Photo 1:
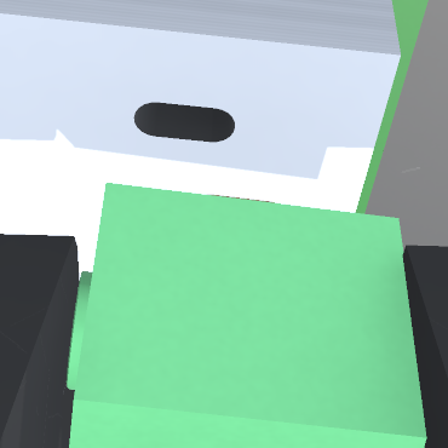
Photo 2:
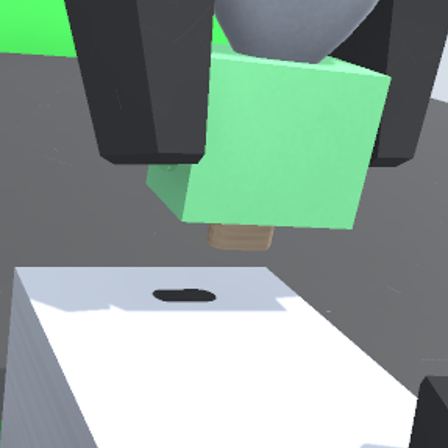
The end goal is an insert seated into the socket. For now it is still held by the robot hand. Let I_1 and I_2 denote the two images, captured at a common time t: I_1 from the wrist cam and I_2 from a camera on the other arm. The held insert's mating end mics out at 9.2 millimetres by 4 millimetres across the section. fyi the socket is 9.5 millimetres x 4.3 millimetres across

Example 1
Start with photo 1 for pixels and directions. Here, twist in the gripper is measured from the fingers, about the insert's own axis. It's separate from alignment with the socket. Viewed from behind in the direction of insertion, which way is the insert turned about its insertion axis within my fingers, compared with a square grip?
Clockwise

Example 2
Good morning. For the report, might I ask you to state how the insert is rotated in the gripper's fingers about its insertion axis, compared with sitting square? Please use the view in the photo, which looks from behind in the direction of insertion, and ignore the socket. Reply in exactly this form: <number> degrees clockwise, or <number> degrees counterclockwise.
8 degrees clockwise

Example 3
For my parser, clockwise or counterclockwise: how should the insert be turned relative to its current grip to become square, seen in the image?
counterclockwise

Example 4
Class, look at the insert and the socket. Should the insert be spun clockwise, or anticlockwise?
anticlockwise

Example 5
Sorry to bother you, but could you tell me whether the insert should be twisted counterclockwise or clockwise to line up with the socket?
Counterclockwise

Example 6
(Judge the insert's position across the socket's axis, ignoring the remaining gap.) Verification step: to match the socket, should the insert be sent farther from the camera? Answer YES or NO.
NO

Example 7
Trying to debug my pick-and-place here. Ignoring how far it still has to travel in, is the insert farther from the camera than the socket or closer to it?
Farther

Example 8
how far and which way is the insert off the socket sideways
5.4 mm right
